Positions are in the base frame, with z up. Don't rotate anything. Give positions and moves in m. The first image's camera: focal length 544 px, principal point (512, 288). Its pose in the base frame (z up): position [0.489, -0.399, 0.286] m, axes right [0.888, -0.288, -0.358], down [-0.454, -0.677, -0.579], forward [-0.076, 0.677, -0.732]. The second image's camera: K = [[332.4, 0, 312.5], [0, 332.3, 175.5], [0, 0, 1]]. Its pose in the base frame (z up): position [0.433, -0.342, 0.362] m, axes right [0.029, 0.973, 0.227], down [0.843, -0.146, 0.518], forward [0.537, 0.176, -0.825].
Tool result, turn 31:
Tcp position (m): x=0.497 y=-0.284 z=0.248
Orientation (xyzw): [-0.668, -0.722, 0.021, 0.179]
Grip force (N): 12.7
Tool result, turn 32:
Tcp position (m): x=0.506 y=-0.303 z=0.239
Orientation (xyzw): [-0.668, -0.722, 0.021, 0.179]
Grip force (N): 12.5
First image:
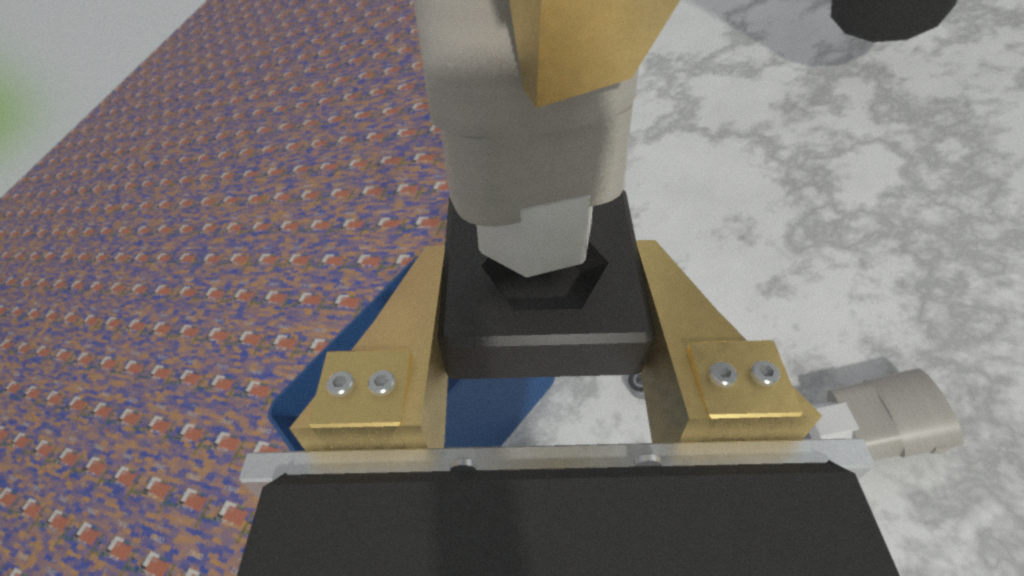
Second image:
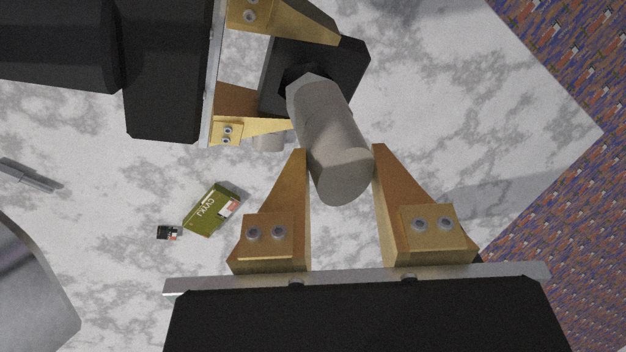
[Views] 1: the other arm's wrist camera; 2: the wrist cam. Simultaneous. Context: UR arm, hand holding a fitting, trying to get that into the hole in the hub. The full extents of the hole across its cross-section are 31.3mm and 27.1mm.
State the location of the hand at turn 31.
x=0.497 y=-0.284 z=0.248
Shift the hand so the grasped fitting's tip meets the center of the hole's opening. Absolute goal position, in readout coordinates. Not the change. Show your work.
Now at x=0.506 y=-0.303 z=0.239
Move by x=-0.001 y=0.001 z=-0.009
x: 0.506 - 0.001 = 0.505
y: -0.303 + 0.001 = -0.302
z: 0.239 - 0.009 = 0.230
Answer: x=0.505 y=-0.302 z=0.230
